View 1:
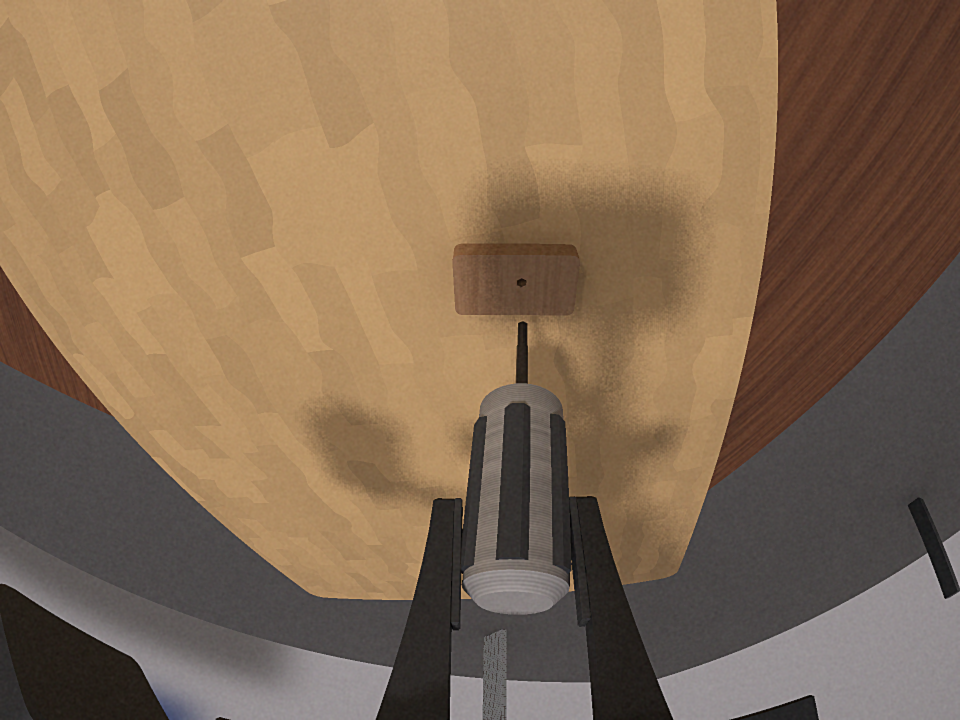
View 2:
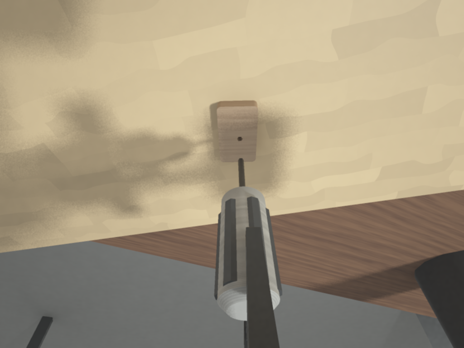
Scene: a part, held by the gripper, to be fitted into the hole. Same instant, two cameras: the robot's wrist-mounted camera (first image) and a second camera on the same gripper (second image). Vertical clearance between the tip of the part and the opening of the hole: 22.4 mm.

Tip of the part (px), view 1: (522, 324)
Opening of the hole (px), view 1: (521, 283)
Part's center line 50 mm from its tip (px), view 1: (519, 466)
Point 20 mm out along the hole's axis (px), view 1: (524, 320)
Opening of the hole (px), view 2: (239, 139)
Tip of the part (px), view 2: (240, 160)
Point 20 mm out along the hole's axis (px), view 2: (240, 158)
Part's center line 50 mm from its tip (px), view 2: (244, 230)
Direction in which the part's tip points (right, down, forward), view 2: [0.00, -0.62, 0.78]
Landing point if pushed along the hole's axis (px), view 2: (239, 138)
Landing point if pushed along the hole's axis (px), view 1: (519, 282)

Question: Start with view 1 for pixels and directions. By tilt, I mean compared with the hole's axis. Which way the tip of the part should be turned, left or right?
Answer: It should be turned to the left.

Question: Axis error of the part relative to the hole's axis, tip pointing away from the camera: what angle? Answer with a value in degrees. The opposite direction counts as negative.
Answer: 1

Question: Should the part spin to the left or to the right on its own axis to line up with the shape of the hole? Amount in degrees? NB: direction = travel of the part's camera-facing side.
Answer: Can't tell exactly from this view: probably between 12° left and 17° right. I'd look again from closer, or from another side.
